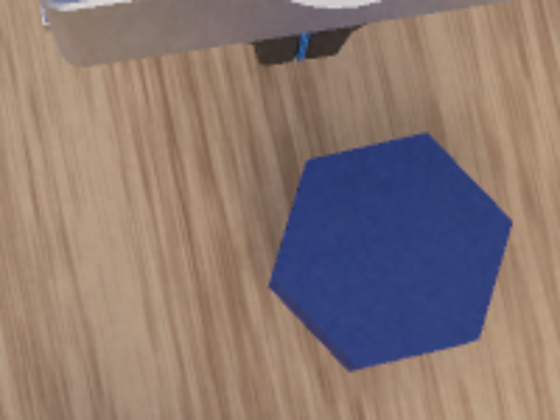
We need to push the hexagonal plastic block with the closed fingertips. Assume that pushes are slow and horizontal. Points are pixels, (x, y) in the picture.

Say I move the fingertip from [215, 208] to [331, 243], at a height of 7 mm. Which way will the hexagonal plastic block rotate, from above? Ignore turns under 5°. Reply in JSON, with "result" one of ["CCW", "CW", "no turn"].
{"result": "no turn"}
